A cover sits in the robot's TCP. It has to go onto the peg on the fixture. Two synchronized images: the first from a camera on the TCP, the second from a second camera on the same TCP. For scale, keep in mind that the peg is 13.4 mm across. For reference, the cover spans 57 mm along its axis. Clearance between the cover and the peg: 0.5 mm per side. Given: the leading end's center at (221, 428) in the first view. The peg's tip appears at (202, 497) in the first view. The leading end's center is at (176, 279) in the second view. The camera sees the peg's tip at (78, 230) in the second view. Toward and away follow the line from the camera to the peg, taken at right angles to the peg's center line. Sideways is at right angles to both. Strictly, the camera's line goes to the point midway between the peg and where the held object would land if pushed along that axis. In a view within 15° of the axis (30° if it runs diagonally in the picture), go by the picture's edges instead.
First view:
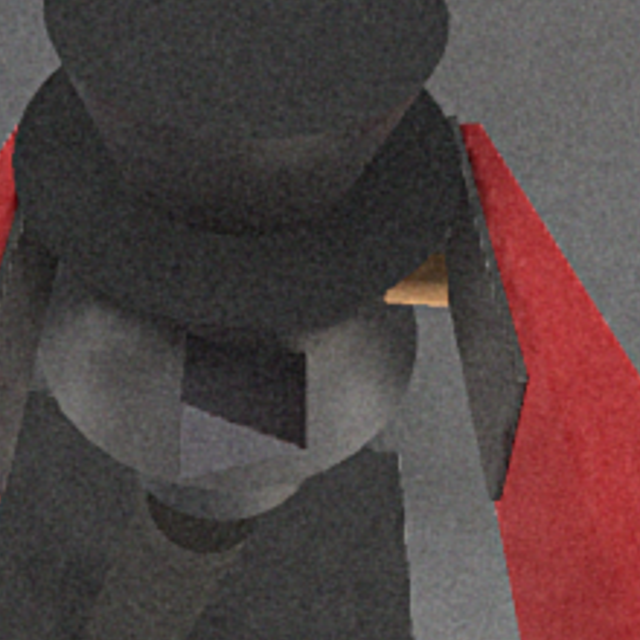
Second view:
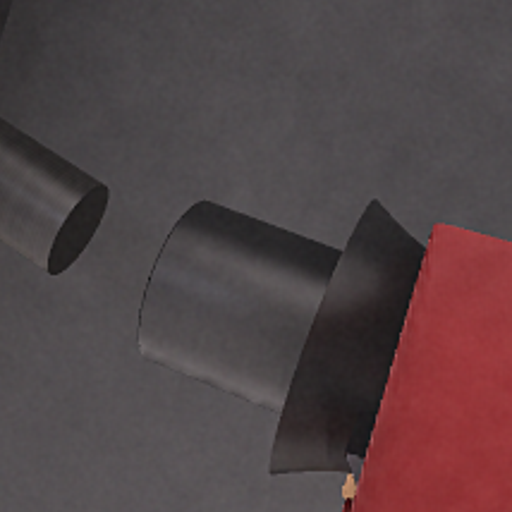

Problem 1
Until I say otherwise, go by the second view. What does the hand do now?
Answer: Tilt the cover's rear end 10° toward the bottom of the picture and 8° away from the viewer, pivoting on its leading end. Move the cover 1 mm toward the bottom of the picture and 1 mm away from the viewer. Then guide it straight on.
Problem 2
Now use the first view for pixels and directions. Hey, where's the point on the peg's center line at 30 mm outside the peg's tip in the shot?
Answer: (276, 355)
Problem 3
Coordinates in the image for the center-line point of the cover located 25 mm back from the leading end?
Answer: (230, 281)
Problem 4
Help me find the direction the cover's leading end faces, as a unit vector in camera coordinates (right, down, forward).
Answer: [-0.05, 0.73, 0.68]
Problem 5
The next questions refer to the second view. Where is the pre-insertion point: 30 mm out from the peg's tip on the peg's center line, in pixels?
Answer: (273, 353)
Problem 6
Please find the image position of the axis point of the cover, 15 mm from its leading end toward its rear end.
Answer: (286, 322)
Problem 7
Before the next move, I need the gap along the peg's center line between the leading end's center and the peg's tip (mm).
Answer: 15 mm
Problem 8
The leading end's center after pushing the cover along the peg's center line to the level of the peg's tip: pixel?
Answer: (83, 219)
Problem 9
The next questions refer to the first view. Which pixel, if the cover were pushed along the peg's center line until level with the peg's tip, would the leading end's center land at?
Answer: (190, 492)
